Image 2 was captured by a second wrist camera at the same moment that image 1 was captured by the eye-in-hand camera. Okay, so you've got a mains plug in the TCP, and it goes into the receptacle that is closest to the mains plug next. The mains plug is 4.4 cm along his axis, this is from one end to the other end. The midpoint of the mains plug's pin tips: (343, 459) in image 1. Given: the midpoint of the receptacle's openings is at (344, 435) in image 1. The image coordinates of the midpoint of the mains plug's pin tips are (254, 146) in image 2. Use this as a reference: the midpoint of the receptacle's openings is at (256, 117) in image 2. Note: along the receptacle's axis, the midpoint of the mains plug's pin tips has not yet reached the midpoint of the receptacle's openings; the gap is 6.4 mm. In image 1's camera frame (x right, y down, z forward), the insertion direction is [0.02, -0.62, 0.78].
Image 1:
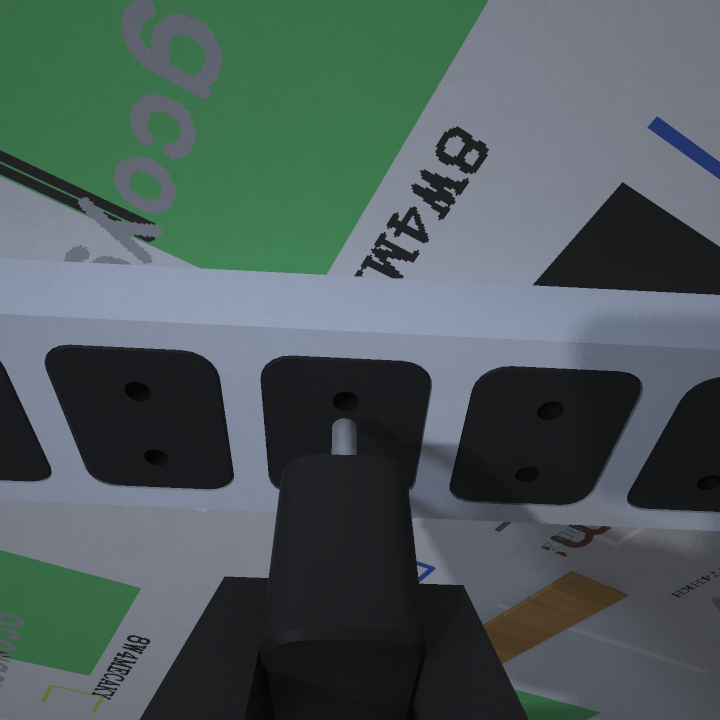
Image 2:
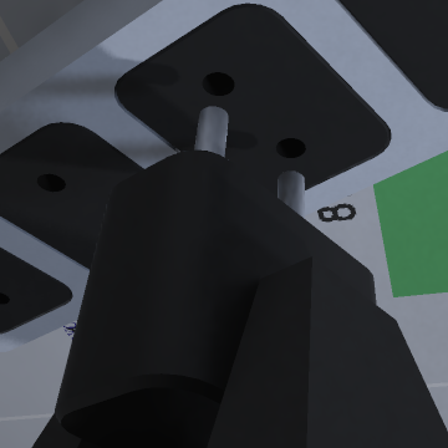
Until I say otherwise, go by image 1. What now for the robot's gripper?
It's lined up and straight, so slide it straight in.
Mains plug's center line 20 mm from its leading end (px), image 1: (342, 550)
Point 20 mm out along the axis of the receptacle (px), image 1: (339, 518)
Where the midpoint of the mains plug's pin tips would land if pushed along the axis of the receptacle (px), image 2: (255, 117)
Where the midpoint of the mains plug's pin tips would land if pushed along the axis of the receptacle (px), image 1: (344, 435)
